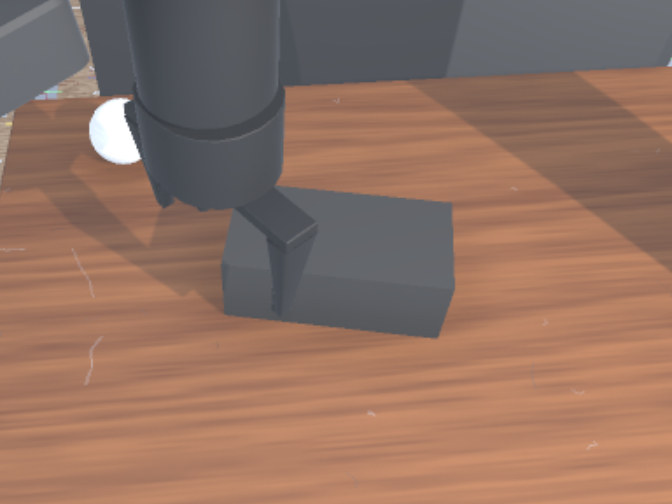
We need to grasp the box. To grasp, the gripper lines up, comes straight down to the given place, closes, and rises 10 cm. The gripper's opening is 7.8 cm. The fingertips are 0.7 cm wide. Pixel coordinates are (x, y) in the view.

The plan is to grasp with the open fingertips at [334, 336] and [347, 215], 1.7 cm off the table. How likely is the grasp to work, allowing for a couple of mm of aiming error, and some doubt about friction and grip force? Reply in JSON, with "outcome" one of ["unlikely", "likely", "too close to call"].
{"outcome": "likely"}
